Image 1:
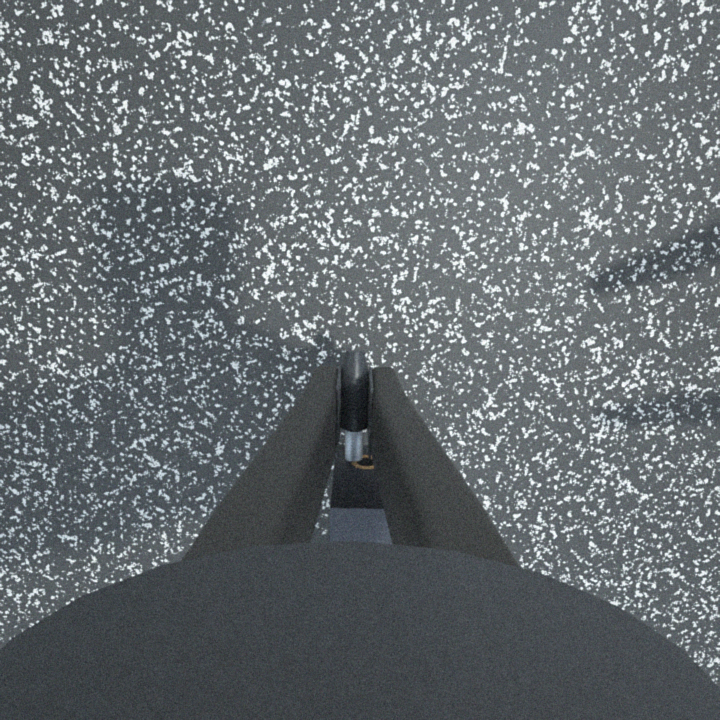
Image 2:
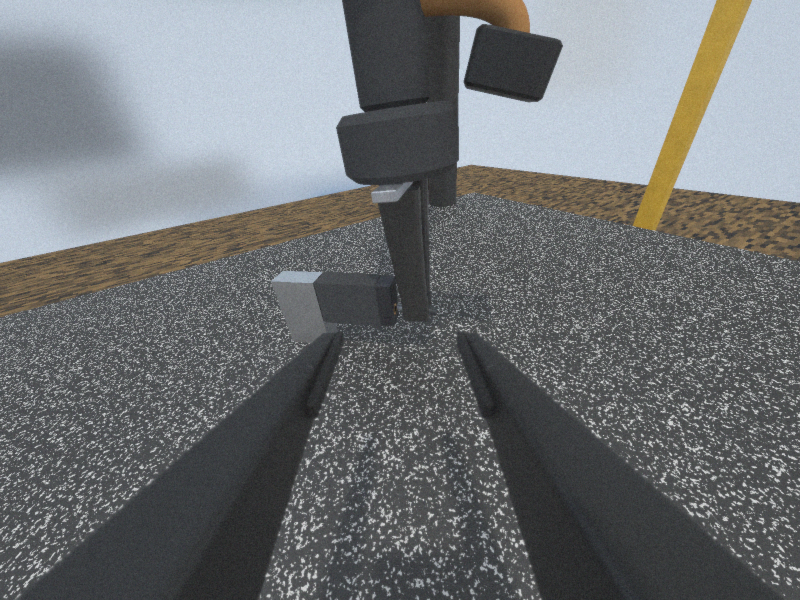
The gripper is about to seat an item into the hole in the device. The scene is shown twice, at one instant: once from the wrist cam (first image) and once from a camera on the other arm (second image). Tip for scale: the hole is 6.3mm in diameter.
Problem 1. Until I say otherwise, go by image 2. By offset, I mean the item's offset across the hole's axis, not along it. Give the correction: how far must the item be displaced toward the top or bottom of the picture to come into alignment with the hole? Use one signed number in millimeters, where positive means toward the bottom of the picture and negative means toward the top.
+2.3 mm

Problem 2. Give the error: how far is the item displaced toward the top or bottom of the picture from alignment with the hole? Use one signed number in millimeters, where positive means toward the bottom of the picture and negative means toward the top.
-2.3 mm

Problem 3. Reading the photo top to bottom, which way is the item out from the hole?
Toward the top

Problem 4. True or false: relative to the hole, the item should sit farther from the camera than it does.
False

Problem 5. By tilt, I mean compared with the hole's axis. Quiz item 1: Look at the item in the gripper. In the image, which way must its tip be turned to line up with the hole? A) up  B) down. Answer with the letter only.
B

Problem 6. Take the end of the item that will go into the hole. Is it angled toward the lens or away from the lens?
Toward the lens

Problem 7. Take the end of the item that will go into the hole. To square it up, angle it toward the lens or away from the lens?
Away from the lens

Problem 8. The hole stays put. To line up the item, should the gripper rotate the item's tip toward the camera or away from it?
Rotate the tip 3° away from the camera.
